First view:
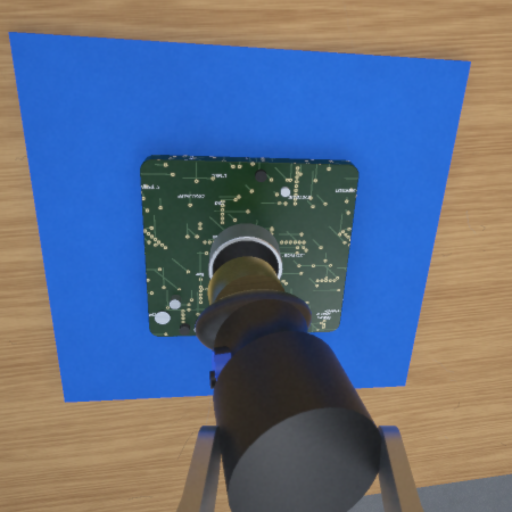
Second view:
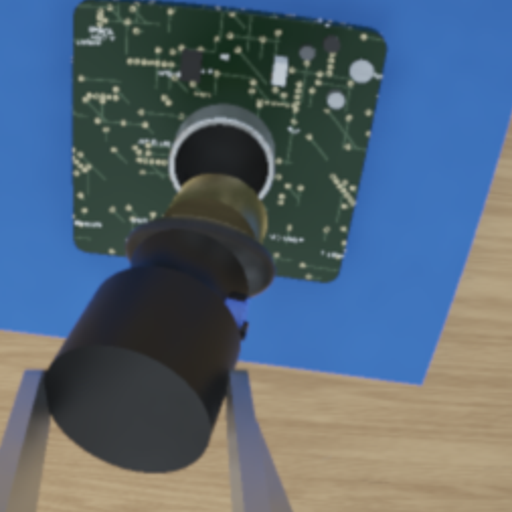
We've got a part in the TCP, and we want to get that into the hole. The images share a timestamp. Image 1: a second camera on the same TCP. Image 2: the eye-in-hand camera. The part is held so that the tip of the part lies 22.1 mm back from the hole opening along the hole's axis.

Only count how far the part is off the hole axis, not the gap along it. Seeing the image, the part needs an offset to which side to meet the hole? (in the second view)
The left
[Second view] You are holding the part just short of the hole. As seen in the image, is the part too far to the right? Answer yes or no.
Yes
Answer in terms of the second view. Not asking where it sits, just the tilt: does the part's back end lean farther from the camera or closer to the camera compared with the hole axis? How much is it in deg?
4 deg farther
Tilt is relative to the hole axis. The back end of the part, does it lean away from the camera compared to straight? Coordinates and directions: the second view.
Yes
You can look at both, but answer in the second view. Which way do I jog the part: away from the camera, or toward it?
toward
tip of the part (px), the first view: (242, 286)
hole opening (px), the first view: (245, 270)
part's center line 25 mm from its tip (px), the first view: (255, 322)
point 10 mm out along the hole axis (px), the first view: (246, 282)
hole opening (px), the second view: (221, 168)
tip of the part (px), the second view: (220, 214)
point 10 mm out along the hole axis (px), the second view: (219, 181)
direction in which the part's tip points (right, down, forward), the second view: [0.29, -0.65, 0.70]
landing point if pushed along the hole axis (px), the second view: (225, 184)
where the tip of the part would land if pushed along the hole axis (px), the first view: (242, 259)
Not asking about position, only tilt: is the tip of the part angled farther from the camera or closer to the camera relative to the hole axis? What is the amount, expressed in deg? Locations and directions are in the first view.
3 deg farther
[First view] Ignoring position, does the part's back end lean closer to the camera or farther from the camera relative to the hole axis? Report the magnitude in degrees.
3 deg closer
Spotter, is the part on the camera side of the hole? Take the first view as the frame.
Yes
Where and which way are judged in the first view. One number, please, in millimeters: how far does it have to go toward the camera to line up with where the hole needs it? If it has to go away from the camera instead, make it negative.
-5.6 mm
